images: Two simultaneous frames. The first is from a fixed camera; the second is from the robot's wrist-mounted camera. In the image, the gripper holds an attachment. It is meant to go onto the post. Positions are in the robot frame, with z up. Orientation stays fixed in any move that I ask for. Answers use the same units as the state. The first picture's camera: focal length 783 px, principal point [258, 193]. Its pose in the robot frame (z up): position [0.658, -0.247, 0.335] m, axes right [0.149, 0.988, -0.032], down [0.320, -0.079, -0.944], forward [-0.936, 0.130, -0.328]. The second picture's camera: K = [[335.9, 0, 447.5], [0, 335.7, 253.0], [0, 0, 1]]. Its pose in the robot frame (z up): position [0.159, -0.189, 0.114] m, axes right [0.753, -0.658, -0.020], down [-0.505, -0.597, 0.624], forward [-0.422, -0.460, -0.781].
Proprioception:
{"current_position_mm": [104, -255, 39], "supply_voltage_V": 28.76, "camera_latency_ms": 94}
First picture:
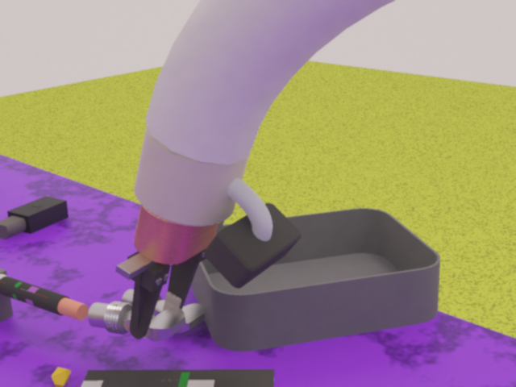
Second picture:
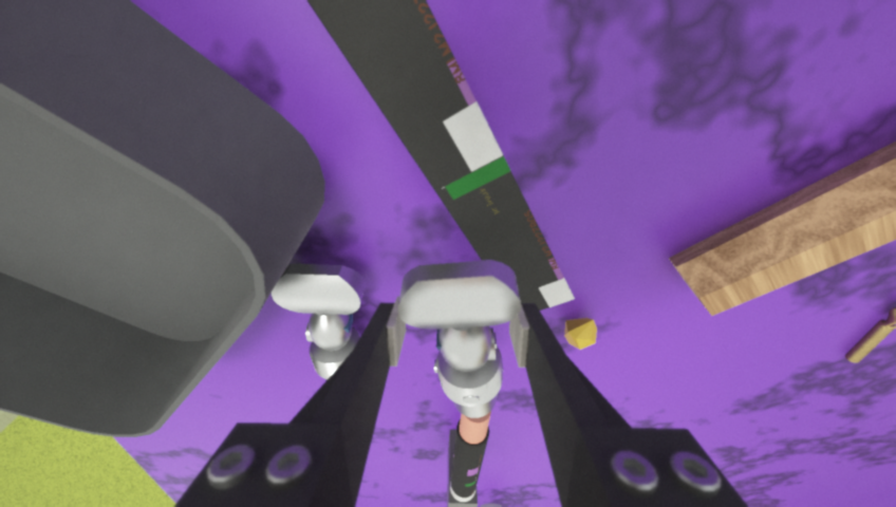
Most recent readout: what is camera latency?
94 ms
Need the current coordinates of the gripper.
[104, -255, 39]
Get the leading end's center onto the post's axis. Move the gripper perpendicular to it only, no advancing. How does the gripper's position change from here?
[2, -1, -1]
